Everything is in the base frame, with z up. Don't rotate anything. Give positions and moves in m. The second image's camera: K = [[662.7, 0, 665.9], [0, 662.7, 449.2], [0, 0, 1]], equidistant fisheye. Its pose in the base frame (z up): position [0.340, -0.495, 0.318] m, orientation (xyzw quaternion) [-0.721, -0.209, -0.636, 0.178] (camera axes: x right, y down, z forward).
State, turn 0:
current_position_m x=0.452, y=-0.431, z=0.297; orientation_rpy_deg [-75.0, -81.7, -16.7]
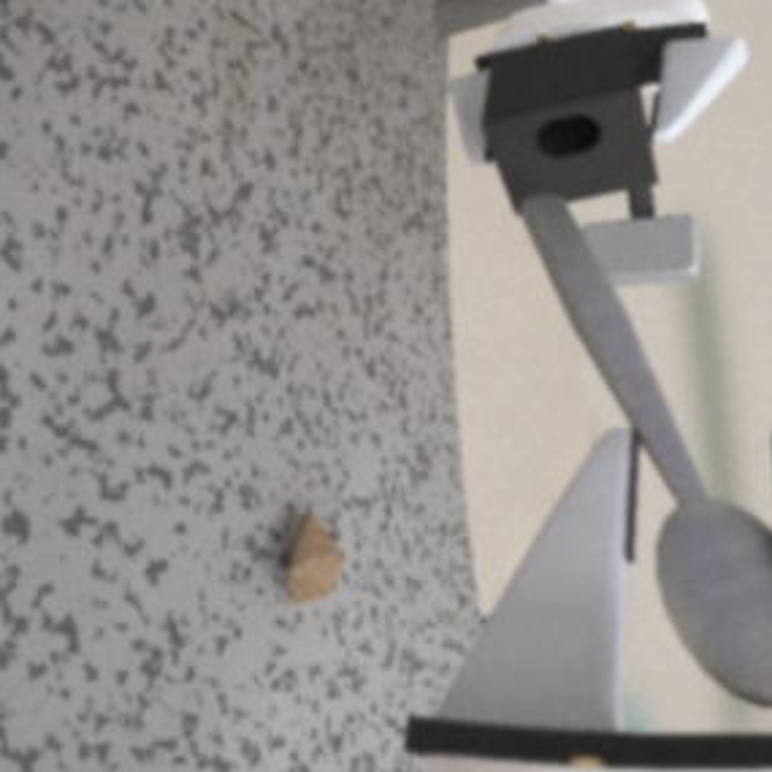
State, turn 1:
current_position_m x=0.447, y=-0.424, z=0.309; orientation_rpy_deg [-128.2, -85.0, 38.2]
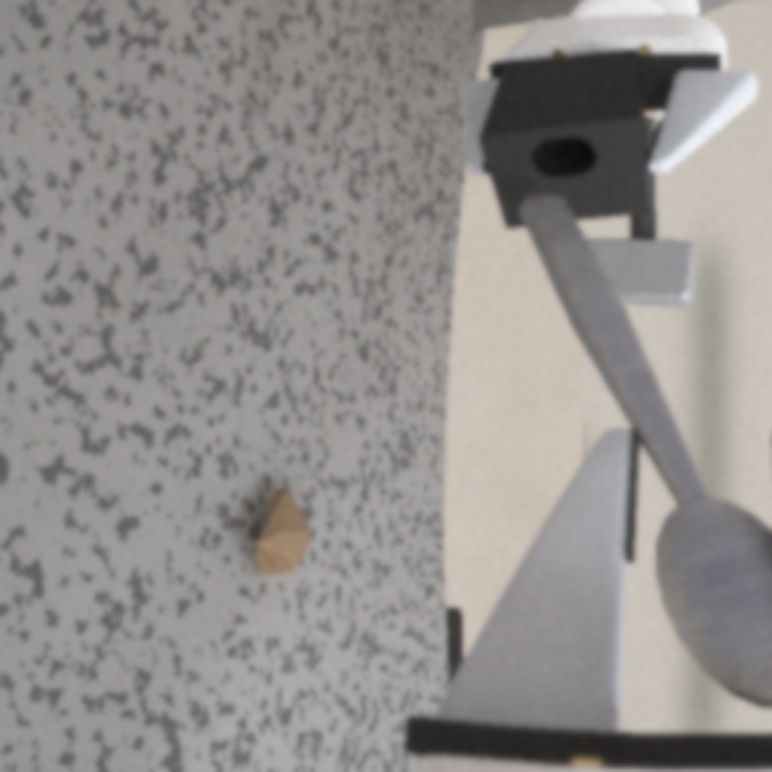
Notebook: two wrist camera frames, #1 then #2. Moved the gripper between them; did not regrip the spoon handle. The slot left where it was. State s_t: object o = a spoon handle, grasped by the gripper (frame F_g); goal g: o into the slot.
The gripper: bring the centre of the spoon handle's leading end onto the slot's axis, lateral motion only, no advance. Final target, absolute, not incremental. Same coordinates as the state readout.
x=0.447, y=-0.423, z=0.314
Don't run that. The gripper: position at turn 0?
x=0.452, y=-0.431, z=0.297
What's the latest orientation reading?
[-128.2, -85.0, 38.2]
